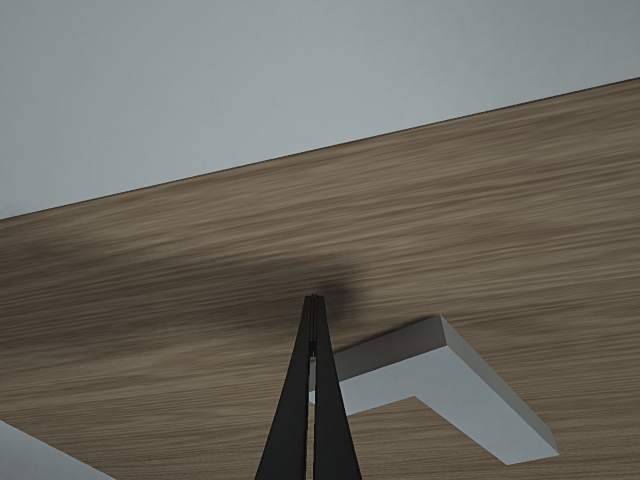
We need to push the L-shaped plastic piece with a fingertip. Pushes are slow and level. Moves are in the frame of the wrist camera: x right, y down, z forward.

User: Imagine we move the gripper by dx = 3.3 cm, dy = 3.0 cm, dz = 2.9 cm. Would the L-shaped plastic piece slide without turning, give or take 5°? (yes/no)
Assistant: yes
